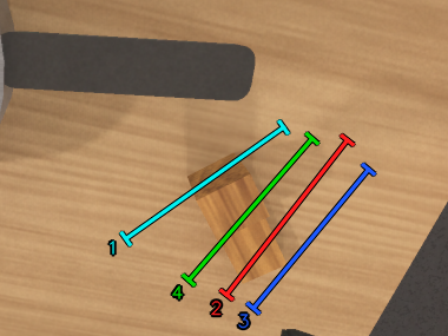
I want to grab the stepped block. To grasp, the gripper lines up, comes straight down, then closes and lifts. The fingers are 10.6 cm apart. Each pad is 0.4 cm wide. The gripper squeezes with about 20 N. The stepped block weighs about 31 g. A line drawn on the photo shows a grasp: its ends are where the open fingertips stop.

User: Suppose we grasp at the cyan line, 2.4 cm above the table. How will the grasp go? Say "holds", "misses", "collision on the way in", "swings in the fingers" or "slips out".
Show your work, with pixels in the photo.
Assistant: Open fingertips: (125, 238) and (283, 127)
Way in: clear.
The fingers overlap it by 1.5 cm from their tips.
Width at the pads: 2.9 cm
Once gripped, the pads press on it about 15° from head-on.
Weight: about 31 g
Center of mass: (233, 211), 2.9 cm horizontally from the middle of where it's gripped
The pads can hold that.
Answer: holds
